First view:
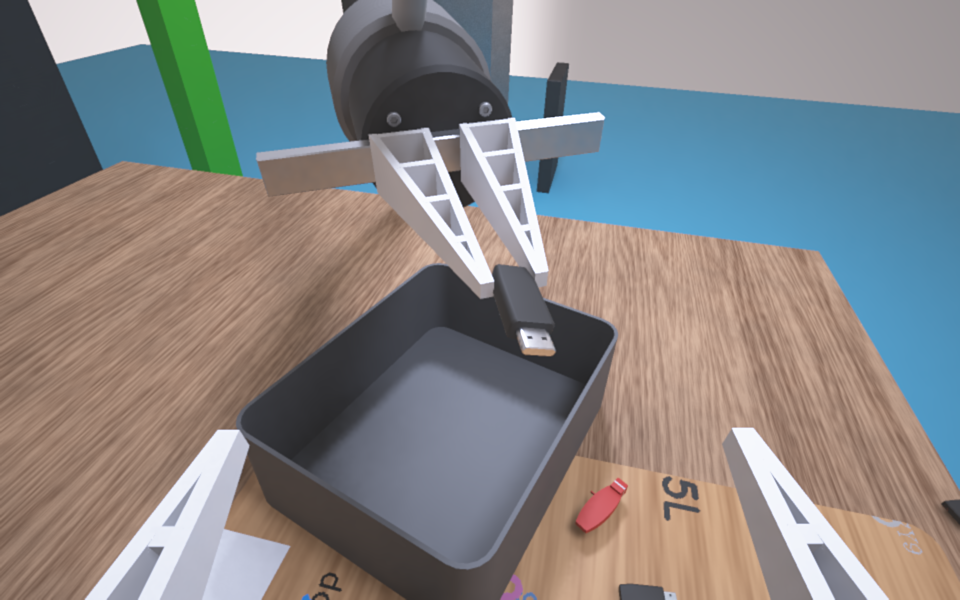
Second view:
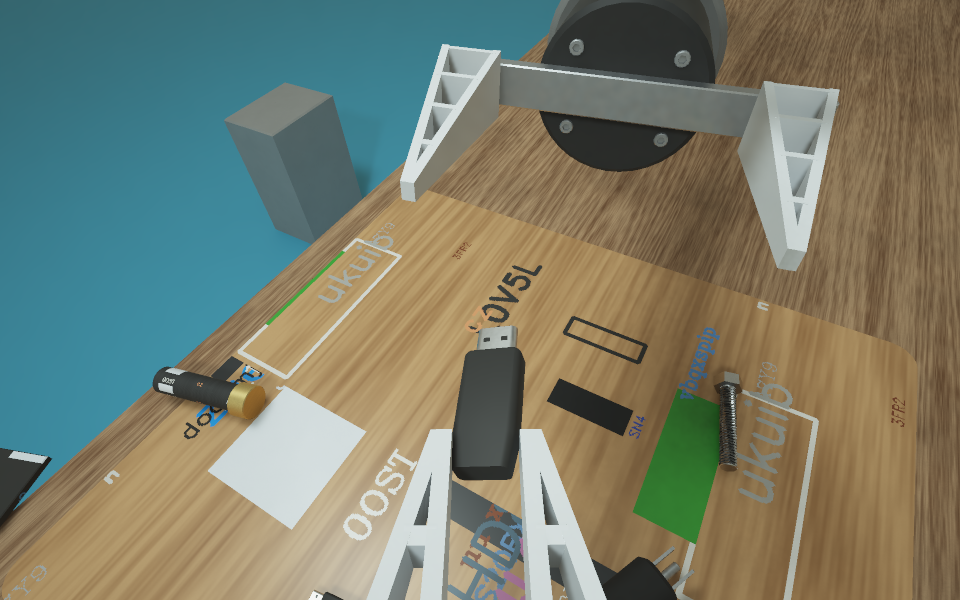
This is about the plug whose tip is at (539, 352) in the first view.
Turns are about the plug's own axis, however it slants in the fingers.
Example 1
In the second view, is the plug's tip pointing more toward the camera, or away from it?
Away
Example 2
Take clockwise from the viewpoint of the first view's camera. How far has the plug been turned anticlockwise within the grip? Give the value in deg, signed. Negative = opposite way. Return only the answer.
-15.8
